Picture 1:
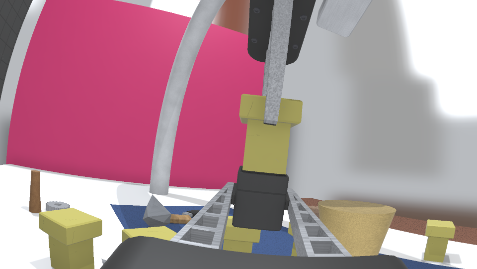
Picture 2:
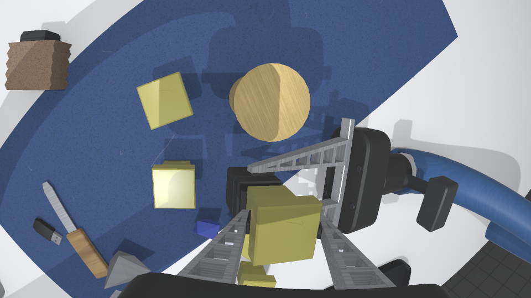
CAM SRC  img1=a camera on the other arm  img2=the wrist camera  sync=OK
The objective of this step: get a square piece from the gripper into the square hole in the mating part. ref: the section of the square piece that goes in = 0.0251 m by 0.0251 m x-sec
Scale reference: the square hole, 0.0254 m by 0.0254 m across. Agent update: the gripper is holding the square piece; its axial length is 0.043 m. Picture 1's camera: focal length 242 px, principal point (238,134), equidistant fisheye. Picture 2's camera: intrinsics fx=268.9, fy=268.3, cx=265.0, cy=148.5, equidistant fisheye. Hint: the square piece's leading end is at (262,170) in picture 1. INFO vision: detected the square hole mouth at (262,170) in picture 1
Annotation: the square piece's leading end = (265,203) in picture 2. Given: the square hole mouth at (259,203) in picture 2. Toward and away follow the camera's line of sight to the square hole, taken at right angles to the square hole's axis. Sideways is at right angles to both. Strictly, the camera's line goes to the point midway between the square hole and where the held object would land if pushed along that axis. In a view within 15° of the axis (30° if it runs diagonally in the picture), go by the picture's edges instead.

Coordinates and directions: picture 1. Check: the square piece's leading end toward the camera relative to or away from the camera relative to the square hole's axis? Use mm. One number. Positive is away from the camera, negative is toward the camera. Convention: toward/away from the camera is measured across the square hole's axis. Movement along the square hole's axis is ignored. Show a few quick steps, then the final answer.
Picture 1: tip at (262,170), square hole at (262,170)
Picture 2: tip at (265,203), square hole at (259,203)
Let g be the gap along the axis, d the offset away from picture 1's camera, and s the offset to the right in picture 1
s ≈ 0.1 mm
In picture 1 it looks 0.3 mm out along the axis: 0.99 g + 0.14 d = 0.3
In picture 2 it looks 2.8 mm across the axis (right is positive): -0.74 d + 0.67 s = 2.8
Solving: g = 0.8 mm, d = -3.7 mm
So: -3.7
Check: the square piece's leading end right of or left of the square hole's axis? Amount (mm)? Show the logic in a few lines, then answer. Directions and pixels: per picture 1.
Tip at (262,170), square hole at (262,170)
Gap along the axis ≈ 0.8 mm
Pushed straight in, it lands at (262,171)
Its miss has a component of 0.2 px right
Scale that way ≈ 1.57 px/mm
Offset = 0.2 / 1.57 = 0.1 mm
So: 0.1 mm right
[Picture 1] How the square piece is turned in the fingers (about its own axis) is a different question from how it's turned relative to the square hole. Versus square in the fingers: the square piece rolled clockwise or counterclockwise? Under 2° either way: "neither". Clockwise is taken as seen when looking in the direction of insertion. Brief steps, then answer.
Across its tip, its midline runs from (242,168) to (282,172)
Square in the fingers, that would run from (242,168) to (282,172)
So it's rolled about 0°
So: neither
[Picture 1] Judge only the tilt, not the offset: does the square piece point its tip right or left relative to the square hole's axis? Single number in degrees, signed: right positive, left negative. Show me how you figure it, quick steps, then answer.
Tip at (262,170)
20 mm back along its center line: (266,138)
If it were straight, that would be at (266,138)
The difference has a component of 0.2 px left
At about 1.6 px/mm, that's 0.2 / 1.6 = 0.1 mm
Its tail end leans asin(0.1 / 20) = 0° that way
So: 0
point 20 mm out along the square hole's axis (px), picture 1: (266,139)
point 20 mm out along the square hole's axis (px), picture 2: (269,216)
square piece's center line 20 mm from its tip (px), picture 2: (274,217)
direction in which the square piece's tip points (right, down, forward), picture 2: [-0.28, -0.22, 0.93]
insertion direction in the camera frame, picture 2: [-0.33, -0.22, 0.92]
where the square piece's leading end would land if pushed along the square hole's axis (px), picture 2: (264,203)
